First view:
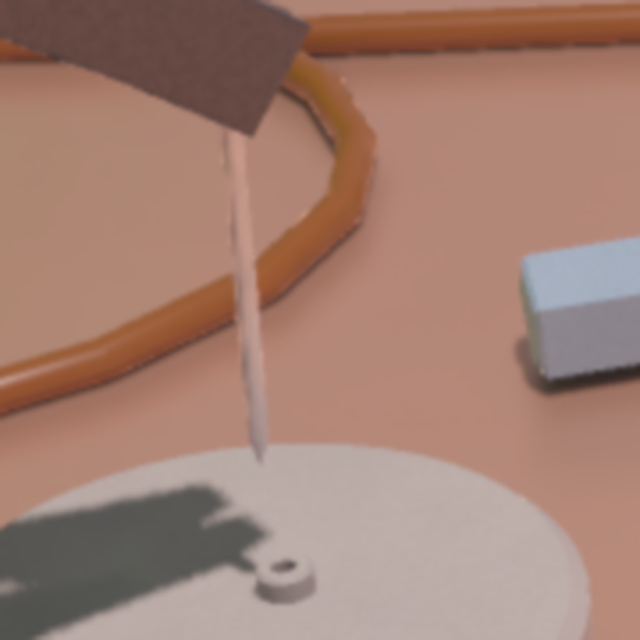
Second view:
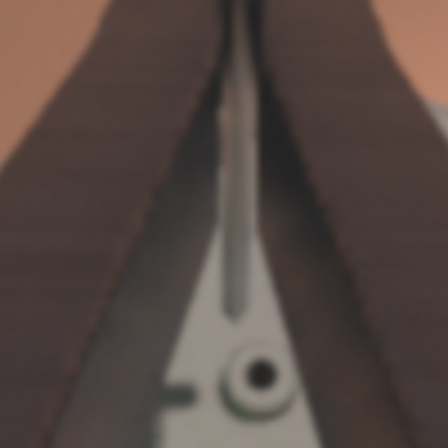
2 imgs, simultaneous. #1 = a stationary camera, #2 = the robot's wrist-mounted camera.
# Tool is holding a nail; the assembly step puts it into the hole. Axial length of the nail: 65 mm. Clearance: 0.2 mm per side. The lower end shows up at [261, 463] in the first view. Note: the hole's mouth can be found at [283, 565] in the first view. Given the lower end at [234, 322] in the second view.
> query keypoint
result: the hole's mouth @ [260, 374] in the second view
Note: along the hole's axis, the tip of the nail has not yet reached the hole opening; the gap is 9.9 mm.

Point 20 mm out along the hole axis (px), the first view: [251, 374]
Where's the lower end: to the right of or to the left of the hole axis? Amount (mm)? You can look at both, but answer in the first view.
Left, 0.4 mm
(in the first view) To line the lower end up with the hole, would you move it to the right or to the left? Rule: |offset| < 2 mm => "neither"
neither
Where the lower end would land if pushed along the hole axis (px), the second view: [237, 369]
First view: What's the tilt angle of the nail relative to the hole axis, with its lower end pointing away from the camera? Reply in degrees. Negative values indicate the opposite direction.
0.0
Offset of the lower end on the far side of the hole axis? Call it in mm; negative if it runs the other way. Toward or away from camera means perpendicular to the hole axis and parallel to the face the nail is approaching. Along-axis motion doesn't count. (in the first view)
1.7
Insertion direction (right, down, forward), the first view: [0.04, 0.81, 0.59]
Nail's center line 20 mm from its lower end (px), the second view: [237, 195]
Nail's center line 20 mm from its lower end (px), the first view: [243, 265]
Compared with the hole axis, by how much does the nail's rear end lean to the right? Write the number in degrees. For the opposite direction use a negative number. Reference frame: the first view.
4.0
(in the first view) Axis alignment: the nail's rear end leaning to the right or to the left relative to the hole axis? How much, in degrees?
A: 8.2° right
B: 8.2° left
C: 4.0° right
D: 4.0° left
C
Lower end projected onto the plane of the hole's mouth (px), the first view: [276, 556]
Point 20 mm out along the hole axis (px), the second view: [257, 275]
